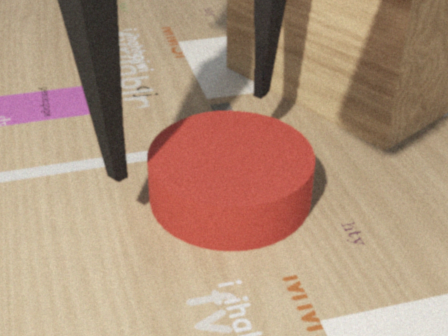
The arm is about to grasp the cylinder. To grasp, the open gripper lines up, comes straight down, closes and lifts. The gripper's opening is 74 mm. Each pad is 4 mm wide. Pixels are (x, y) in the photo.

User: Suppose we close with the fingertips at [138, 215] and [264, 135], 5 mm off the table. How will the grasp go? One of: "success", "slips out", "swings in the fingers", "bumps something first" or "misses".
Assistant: success
